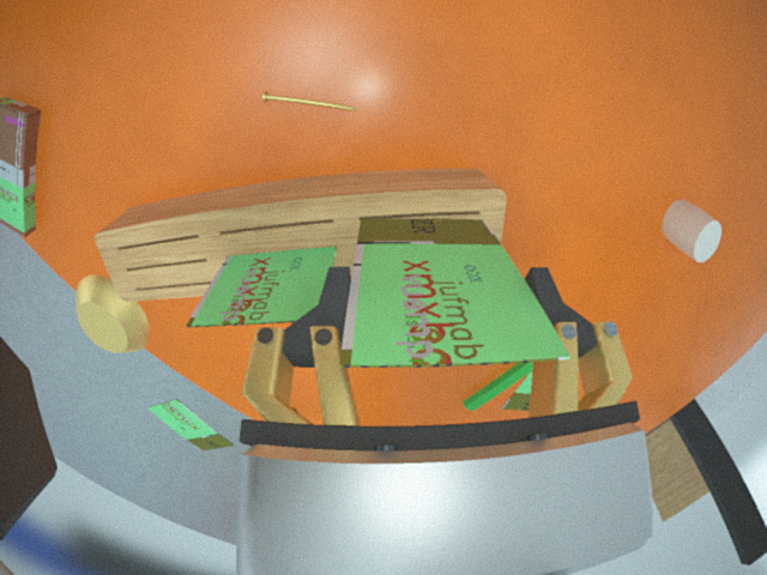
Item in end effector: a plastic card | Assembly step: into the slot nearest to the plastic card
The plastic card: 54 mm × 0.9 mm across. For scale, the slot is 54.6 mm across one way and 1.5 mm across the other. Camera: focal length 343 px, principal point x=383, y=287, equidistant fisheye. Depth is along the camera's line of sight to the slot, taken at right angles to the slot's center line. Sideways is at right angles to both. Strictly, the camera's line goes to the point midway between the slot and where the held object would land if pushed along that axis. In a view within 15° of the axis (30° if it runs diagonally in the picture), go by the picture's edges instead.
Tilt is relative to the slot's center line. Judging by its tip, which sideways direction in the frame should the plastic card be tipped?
Left

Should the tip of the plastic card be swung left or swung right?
It should be swung left.

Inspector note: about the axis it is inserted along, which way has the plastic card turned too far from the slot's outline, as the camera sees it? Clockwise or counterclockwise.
clockwise

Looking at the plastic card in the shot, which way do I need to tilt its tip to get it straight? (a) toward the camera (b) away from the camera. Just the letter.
a

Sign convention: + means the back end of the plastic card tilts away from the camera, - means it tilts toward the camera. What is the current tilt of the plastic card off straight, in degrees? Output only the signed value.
-3
